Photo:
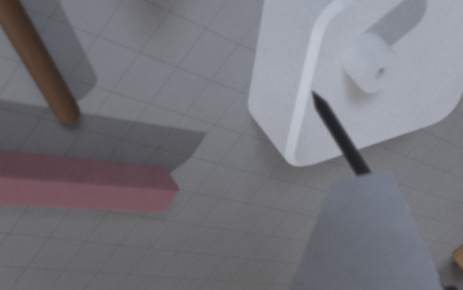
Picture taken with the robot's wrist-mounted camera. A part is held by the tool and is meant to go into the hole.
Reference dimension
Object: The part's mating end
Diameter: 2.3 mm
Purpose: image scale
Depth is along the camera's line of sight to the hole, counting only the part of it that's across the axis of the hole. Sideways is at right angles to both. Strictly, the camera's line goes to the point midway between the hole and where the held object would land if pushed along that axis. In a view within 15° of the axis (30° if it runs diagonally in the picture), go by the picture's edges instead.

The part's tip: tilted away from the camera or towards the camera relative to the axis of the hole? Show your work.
If it were straight, the part would be seen about 55° from end-on
It's seen about 49° from end-on
Its rear end leans 55 - 49 = 6° towards the camera, so its tip points away from the camera
Final answer: Away
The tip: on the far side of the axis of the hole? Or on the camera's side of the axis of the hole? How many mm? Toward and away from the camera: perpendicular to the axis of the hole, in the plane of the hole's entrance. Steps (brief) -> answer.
Tip at [312, 91], hole at [381, 73]
Gap along the axis ≈ 7.5 mm
Pushed straight in, it lands at [288, 62]
Its miss has a component of 71.1 px towards the camera
Scale that way ≈ 3.3 px/mm
Offset = 71.1 / 3.3 = 21.5 mm
Final answer: 21.5 mm to the camera's side
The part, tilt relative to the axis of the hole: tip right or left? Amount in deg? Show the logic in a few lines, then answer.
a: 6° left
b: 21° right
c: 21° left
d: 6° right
Tip at [312, 91]
10 mm back along its center line: [338, 133]
If it were straight, that would be at [346, 132]
The difference has a component of 6.7 px left
At about 6.47 px/mm, that's 6.7 / 6.47 = 1.0 mm
Its rear end leans asin(1.0 / 10) = 6° that way, so its tip points right
Final answer: d
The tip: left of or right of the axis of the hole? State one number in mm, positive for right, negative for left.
-10.9
